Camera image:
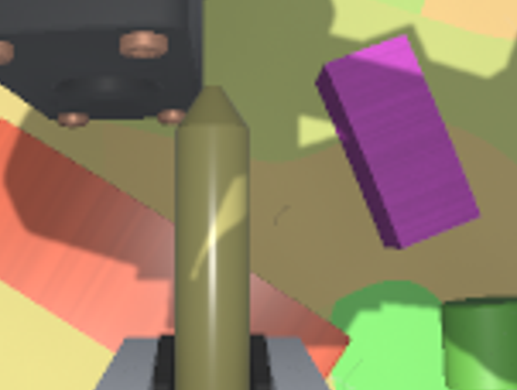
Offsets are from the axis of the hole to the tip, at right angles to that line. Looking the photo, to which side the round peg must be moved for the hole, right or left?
Left
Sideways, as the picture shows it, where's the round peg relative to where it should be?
Too far right
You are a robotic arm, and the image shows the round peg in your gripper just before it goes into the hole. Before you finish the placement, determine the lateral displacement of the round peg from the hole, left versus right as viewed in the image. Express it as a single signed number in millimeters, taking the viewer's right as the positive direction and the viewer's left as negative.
+16.2 mm
